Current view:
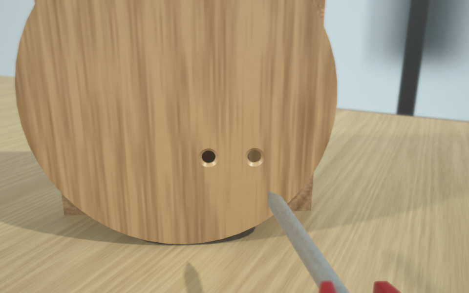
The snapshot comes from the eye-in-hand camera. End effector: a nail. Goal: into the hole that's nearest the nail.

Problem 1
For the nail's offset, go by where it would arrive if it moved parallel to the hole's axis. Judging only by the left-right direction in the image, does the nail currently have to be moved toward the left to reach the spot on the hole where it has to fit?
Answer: Yes

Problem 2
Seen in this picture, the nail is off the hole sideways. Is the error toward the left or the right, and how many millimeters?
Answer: Toward the right, 1 mm

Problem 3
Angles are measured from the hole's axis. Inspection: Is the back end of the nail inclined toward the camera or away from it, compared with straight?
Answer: The back end is inclined 5° away from the camera.

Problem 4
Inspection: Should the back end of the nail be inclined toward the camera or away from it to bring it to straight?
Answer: The back end should be inclined 5° toward the camera.

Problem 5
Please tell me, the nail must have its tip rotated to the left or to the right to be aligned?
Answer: To the right.

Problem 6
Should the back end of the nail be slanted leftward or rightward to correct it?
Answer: It should be slanted leftward.

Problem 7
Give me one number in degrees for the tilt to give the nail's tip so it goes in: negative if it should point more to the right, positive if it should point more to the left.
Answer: -8°
